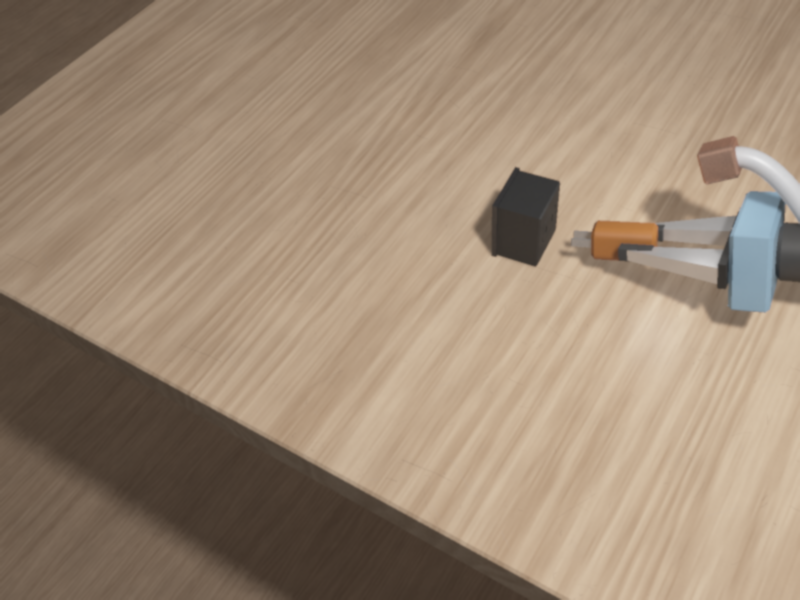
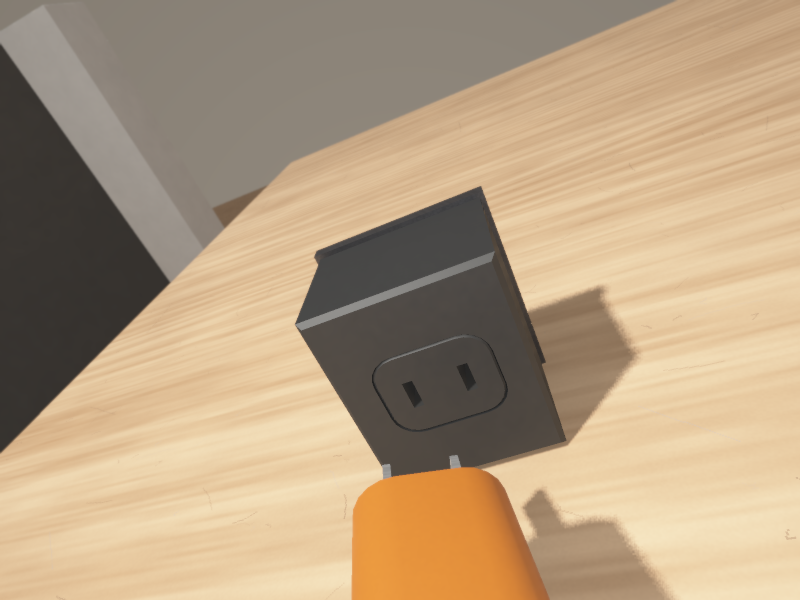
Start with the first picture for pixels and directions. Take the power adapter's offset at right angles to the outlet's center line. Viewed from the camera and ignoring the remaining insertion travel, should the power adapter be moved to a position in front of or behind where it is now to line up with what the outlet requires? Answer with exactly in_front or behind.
behind
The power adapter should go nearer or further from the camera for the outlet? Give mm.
Further, 2 mm.
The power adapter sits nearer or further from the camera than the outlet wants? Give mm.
Nearer, 2 mm.
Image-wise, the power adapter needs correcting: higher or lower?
Higher
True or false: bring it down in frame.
False
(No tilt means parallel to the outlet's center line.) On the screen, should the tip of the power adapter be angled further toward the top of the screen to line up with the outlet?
Yes
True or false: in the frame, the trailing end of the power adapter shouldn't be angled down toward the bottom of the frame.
False
